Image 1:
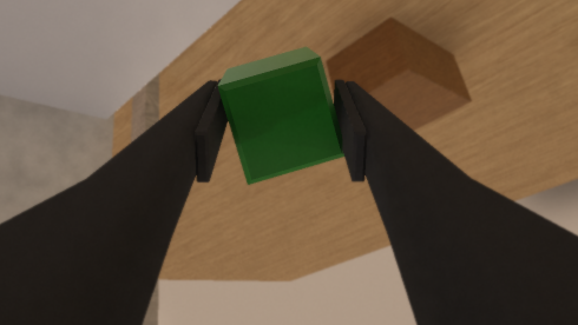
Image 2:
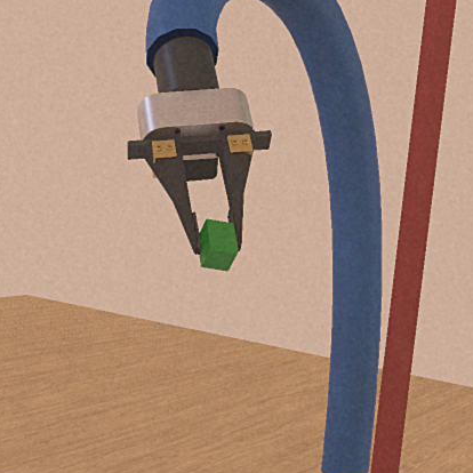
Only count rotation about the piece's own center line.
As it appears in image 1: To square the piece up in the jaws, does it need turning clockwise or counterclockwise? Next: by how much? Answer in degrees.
Clockwise, 16°
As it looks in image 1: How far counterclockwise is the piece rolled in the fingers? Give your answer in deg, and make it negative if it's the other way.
+16
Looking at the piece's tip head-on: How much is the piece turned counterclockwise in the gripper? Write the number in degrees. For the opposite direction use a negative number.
-16
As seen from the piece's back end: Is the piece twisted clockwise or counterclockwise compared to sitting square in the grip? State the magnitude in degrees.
Counterclockwise, 16°
